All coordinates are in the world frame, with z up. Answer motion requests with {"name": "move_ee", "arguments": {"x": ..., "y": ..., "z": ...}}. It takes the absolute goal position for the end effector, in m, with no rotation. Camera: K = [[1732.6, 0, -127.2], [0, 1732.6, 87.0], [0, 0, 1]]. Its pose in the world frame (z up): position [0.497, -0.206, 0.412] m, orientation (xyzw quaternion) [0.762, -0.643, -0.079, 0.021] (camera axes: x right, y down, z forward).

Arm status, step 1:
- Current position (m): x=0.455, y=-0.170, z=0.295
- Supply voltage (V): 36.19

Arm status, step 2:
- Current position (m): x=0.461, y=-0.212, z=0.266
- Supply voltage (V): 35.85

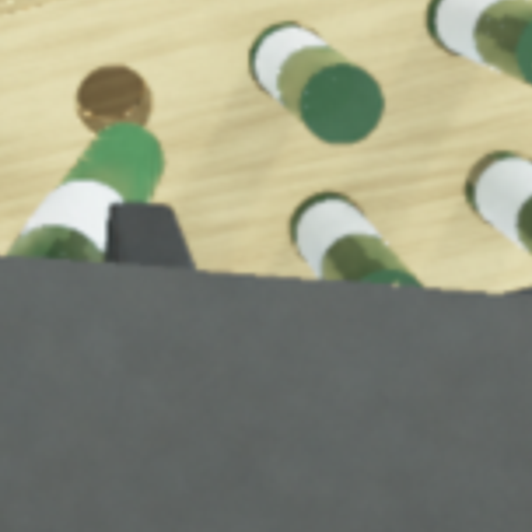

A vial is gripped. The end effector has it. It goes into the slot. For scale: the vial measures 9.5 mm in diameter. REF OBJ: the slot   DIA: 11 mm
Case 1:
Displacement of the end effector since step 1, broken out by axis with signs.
x=0.006, y=-0.042, z=-0.029
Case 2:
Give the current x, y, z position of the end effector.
x=0.461, y=-0.212, z=0.266
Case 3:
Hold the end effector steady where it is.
{"name": "move_ee", "arguments": {"x": 0.461, "y": -0.212, "z": 0.266}}
